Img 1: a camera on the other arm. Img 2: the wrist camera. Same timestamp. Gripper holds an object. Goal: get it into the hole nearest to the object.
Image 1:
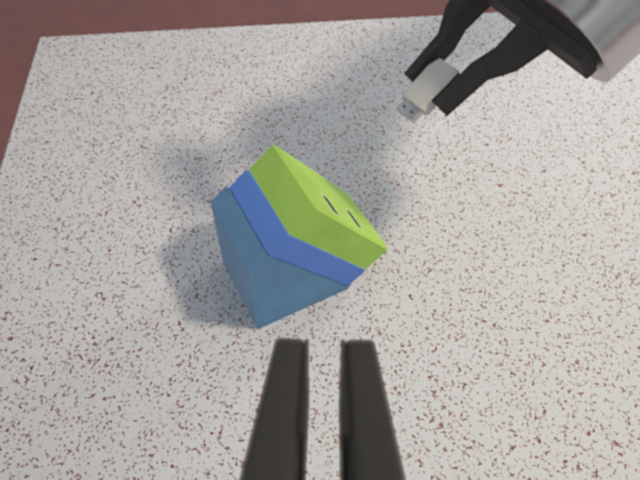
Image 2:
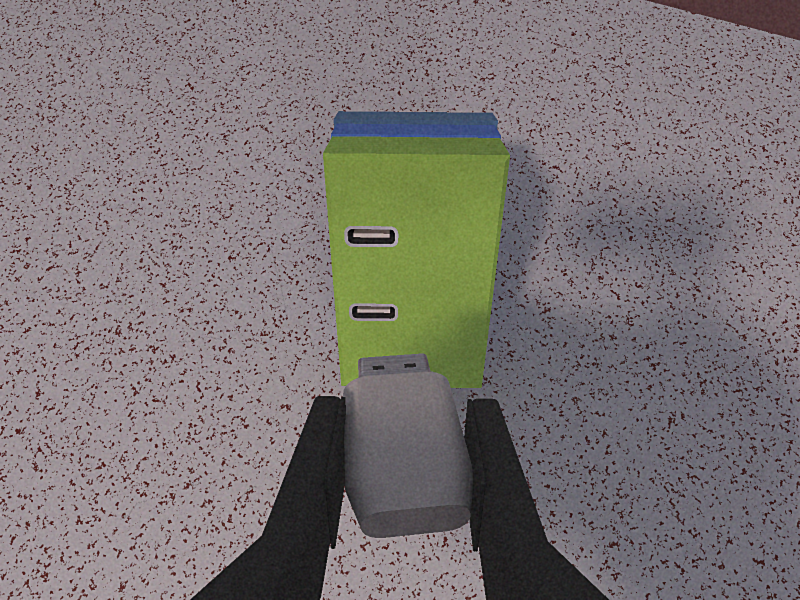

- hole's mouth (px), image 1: (330, 204)
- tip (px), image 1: (404, 116)
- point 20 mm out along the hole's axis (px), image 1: (357, 179)
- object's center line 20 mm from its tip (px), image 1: (431, 86)
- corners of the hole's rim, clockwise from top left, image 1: (322, 194), (326, 197), (338, 215), (334, 212)
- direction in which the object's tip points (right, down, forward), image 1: [-0.67, 0.73, 0.14]
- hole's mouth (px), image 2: (371, 236)
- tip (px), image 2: (392, 362)
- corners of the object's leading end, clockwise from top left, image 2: (357, 357), (427, 352), (426, 368), (358, 373)
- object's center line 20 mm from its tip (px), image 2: (404, 446)
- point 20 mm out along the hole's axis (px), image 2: (366, 268)
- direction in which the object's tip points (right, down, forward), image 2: [-0.11, -0.57, 0.81]
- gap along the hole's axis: 59.8 mm
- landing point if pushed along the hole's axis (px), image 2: (399, 234)
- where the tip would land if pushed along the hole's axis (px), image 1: (322, 194)
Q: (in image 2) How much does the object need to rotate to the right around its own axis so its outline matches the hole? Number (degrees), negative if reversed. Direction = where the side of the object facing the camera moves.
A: 0
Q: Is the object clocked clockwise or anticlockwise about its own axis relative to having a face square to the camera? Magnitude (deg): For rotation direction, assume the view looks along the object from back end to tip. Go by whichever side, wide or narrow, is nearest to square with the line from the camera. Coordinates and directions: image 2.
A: 6° clockwise
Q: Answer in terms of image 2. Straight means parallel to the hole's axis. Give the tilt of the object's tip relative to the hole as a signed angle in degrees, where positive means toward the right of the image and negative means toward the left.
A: -8°
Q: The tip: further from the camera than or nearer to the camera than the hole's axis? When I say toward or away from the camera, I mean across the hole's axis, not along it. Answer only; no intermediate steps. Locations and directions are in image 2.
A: nearer
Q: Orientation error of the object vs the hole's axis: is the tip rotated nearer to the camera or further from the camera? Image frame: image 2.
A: nearer
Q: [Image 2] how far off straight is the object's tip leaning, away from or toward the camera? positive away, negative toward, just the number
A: -2°
